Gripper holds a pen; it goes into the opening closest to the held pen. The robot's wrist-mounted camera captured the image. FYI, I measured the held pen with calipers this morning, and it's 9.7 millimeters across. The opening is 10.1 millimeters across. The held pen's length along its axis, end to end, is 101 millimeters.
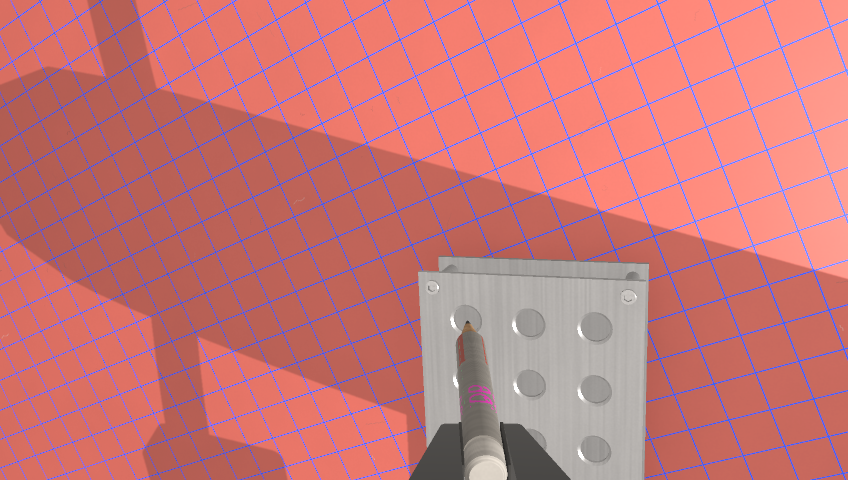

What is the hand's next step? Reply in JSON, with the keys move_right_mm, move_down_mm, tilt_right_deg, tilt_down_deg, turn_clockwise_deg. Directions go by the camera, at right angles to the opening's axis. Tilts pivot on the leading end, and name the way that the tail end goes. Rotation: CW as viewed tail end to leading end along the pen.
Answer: {"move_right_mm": -1.4, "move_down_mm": 0.7, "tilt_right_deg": -18, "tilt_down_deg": -1, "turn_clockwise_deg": 0}
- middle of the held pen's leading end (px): [467, 321]
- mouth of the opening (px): [466, 320]
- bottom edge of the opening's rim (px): [466, 333]
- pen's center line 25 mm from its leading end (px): [470, 348]
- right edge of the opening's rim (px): [479, 321]
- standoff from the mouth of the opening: 3.2 mm
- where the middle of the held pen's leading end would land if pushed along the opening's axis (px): [469, 319]
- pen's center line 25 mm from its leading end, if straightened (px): [446, 345]
